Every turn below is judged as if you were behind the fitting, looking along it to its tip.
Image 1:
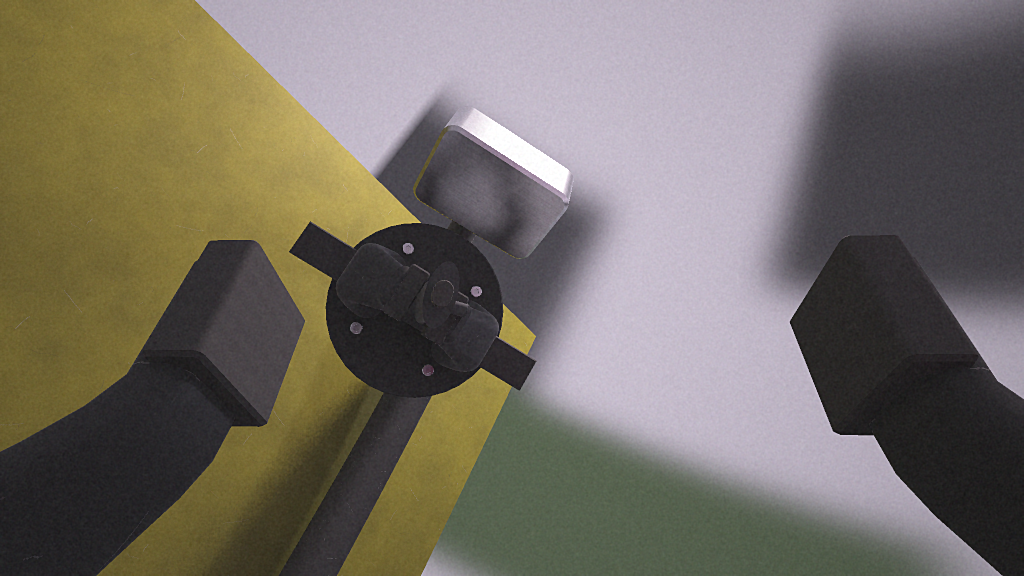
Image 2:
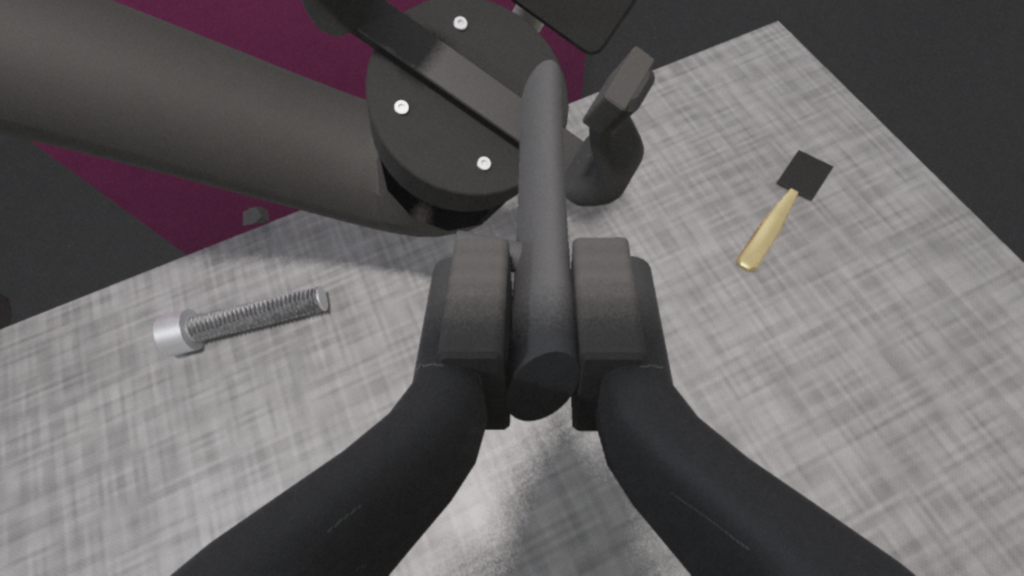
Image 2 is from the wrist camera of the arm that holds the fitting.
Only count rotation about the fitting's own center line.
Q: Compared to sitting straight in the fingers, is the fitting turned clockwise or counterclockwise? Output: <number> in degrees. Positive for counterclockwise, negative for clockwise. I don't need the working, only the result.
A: -15

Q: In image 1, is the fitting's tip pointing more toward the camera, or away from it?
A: Toward
